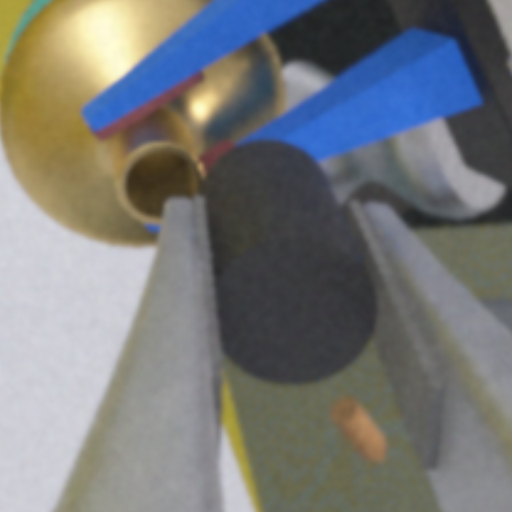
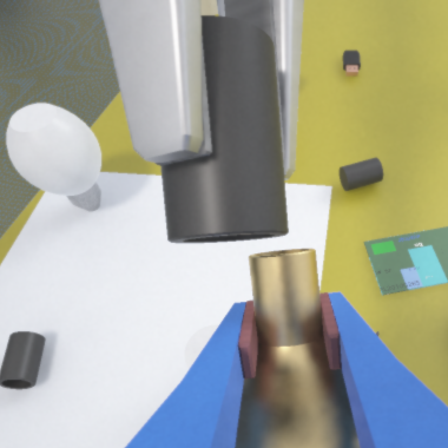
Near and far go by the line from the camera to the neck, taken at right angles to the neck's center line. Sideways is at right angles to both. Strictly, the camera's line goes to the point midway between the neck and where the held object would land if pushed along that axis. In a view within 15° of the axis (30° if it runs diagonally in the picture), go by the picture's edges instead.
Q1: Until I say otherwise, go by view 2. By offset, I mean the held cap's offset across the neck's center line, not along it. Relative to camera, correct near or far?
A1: Far

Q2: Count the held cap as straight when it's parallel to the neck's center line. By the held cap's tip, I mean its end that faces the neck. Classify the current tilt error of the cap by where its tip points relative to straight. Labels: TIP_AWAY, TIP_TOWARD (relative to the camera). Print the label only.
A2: TIP_TOWARD

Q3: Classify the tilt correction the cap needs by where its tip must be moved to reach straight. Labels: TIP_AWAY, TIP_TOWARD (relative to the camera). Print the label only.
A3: TIP_AWAY

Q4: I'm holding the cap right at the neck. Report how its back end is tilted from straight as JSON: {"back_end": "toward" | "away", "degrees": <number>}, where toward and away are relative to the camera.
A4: {"back_end": "away", "degrees": 5}

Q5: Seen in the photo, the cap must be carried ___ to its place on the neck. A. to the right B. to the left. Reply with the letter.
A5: A

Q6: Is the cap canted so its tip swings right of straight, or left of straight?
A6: Left
